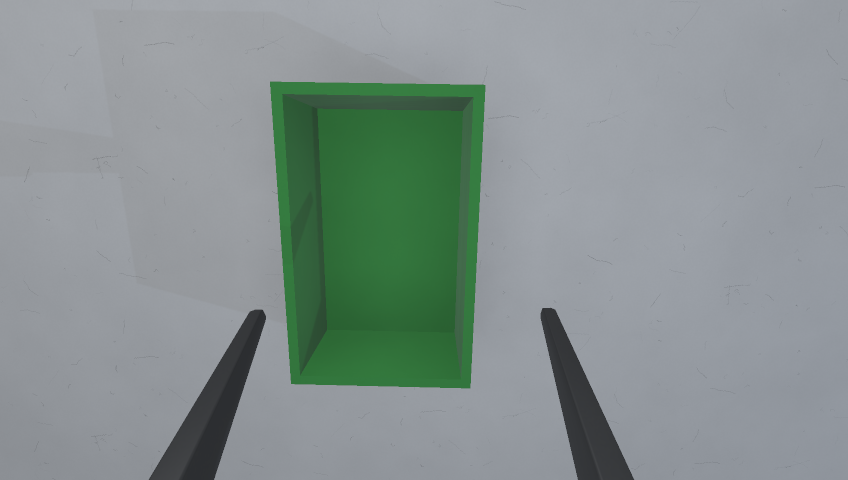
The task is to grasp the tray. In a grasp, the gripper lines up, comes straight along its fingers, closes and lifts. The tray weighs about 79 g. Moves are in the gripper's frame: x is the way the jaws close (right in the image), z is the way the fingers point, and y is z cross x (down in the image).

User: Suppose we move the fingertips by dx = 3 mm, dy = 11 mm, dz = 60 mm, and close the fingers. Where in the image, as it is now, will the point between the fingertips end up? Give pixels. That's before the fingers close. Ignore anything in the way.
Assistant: (416, 223)

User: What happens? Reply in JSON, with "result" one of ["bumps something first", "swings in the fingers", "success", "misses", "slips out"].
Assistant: {"result": "bumps something first"}

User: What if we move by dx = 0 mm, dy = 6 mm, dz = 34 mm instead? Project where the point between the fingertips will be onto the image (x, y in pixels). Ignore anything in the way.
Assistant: (406, 253)

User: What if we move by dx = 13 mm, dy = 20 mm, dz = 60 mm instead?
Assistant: (435, 236)

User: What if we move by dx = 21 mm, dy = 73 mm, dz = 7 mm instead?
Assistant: (455, 390)

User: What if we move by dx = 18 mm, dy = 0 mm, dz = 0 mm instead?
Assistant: (454, 312)

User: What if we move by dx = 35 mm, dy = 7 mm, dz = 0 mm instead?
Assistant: (501, 323)

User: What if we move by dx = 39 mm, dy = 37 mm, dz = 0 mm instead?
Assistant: (502, 367)

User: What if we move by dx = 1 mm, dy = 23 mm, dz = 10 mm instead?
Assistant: (408, 325)
